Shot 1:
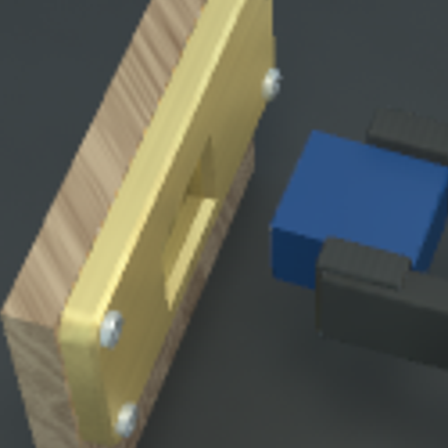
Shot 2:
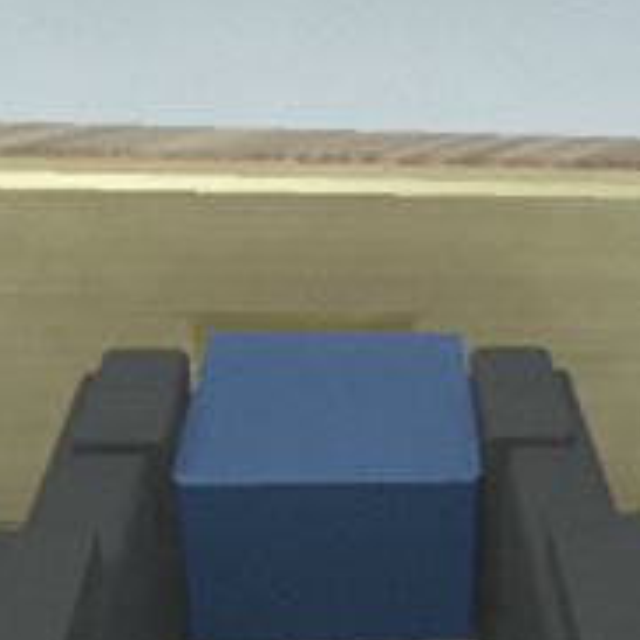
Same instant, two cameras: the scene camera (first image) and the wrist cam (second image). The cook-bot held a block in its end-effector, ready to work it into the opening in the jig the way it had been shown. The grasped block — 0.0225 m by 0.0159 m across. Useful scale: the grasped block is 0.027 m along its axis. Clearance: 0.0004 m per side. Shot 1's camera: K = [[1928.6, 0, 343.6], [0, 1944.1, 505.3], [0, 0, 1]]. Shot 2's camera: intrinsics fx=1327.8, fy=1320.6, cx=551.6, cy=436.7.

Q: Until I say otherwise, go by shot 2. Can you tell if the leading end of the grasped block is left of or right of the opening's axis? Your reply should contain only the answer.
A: Right
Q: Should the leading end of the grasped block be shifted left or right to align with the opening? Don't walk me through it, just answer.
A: Left
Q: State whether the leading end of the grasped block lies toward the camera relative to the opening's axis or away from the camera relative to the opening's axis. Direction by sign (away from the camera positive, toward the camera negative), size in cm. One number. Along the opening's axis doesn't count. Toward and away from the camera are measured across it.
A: -0.87
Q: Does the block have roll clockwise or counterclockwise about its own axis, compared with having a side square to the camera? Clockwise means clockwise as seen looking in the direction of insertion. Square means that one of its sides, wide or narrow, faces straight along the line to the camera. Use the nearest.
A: Counterclockwise
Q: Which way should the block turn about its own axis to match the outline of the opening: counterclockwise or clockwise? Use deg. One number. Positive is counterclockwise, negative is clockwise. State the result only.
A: 0
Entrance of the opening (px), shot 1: [189, 222]
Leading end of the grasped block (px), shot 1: [290, 203]
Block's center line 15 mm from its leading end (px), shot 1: [368, 225]
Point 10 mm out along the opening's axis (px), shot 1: [240, 235]
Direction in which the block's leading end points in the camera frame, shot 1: [-0.95, -0.29, 0.15]
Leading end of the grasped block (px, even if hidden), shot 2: [338, 406]
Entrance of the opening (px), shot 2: [305, 398]
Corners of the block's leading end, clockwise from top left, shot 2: [217, 334], [454, 335], [451, 473], [226, 475]
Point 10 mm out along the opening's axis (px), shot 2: [303, 442]
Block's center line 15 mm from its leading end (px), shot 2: [334, 486]
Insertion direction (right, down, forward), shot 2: [-0.14, -0.47, 0.87]
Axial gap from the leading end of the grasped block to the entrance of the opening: 1.88 cm
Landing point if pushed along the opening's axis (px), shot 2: [338, 326]
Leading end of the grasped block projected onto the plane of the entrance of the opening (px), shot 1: [193, 178]
